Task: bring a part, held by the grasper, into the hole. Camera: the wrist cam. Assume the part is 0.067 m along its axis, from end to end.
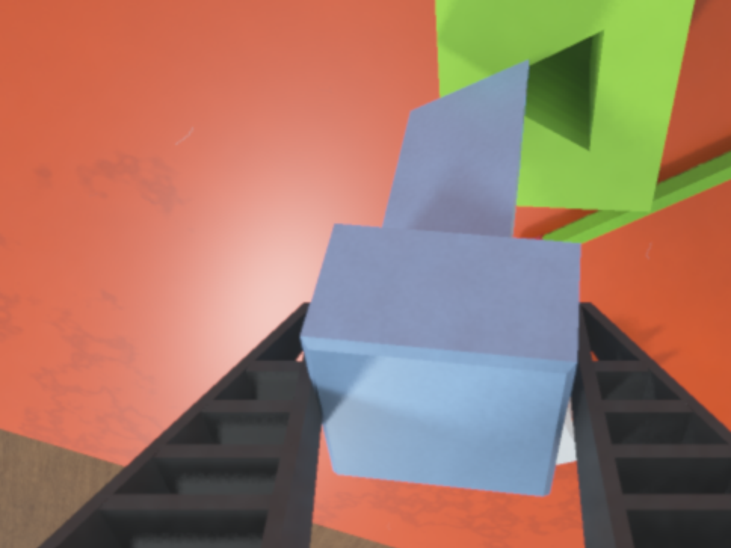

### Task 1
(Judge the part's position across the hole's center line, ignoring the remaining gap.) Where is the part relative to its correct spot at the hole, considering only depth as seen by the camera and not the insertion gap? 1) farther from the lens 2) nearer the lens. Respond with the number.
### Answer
1

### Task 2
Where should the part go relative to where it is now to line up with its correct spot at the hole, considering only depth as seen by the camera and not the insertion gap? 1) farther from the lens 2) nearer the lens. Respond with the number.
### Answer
2

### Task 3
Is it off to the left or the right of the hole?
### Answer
left

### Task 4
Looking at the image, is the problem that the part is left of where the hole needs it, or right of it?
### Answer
It's left of it.

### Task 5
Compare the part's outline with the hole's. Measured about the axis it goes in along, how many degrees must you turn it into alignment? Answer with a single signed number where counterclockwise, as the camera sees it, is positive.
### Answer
+2 degrees

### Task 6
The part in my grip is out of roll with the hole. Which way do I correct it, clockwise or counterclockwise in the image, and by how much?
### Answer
Counterclockwise, by 2°.

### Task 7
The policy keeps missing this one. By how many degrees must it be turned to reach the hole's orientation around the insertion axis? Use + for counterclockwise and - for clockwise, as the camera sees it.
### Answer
2°

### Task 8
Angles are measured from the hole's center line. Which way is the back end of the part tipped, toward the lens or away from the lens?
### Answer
Away from the lens

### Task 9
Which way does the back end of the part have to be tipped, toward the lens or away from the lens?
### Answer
Toward the lens

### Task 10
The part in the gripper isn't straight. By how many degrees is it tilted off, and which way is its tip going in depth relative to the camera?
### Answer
2°, tip toward the camera
